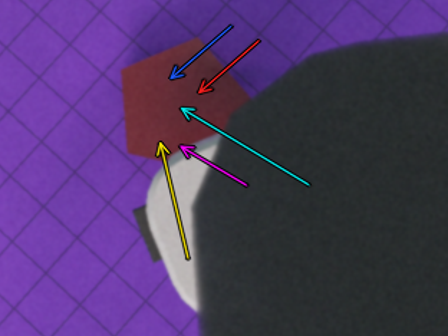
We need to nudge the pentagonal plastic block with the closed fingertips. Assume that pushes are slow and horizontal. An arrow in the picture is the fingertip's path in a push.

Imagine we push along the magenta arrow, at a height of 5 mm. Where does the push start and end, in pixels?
From (246, 185) to (181, 146)

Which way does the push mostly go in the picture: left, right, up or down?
left

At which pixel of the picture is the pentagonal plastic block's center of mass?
(182, 107)

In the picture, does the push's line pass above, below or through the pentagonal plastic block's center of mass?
Below it

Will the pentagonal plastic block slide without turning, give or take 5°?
No
